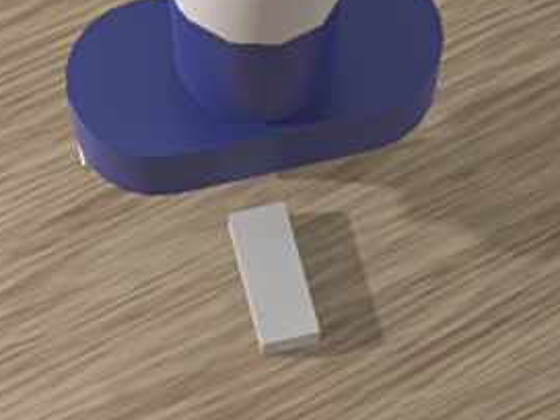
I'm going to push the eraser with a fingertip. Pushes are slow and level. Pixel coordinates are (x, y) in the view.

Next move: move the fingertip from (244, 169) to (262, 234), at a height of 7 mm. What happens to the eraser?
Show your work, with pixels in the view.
In the view, it goes mostly down.
The center of mass is at (273, 278).
The push's line passes through the center of mass.
Pushing down, through the center of mass, slides it with almost no turn.
Answer: It slides along with almost no turn.
